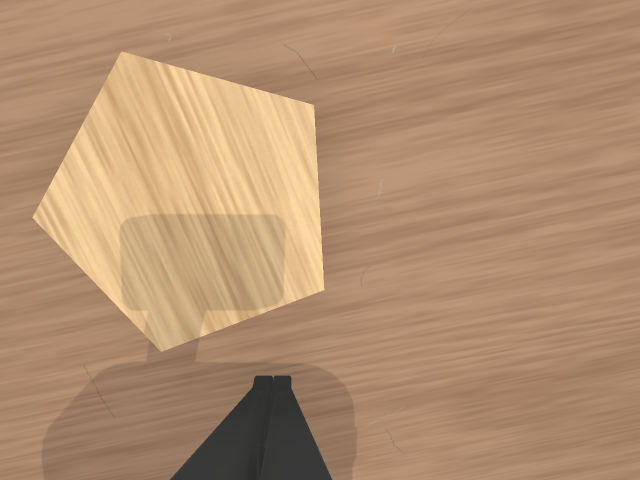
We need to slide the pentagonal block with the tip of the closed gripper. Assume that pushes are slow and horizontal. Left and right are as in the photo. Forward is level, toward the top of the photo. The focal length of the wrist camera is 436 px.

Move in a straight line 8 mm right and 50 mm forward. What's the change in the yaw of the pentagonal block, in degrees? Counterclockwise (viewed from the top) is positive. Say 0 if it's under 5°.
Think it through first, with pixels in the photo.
The push goes from [273, 393] to [297, 238].
In the photo, it goes mostly up.
The center of mass is at [199, 205].
The push's line passes right of the center of mass.
Pushing up, right of the center of mass, turns it counterclockwise.
Answer: 26

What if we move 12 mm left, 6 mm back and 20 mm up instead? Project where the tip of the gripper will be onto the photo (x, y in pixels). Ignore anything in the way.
[222, 453]

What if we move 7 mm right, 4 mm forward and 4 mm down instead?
[295, 375]
